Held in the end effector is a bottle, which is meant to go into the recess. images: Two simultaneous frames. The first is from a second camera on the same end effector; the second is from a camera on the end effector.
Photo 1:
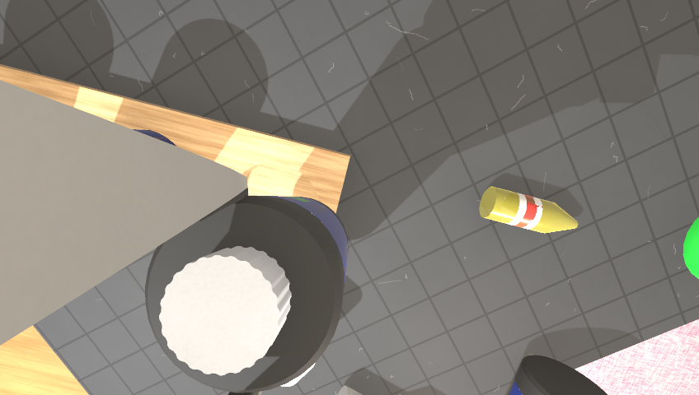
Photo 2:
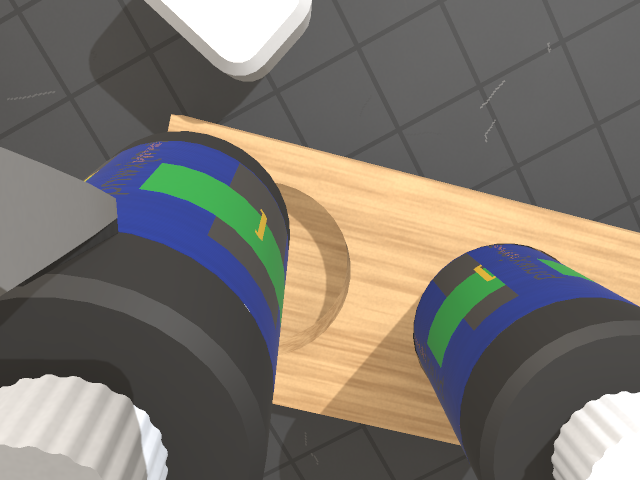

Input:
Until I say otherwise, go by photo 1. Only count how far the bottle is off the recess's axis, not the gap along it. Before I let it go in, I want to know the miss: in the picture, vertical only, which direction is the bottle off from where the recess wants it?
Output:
Down
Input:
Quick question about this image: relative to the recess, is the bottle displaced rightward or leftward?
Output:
It's displaced rightward.
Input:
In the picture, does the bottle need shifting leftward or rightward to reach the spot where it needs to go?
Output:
It needs shifting leftward.
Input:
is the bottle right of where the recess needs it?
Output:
yes
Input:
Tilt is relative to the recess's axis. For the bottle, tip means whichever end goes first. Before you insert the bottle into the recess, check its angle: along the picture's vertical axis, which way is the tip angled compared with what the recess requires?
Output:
Down
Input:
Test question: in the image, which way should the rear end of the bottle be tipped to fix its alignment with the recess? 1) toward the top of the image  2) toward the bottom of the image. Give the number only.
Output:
2
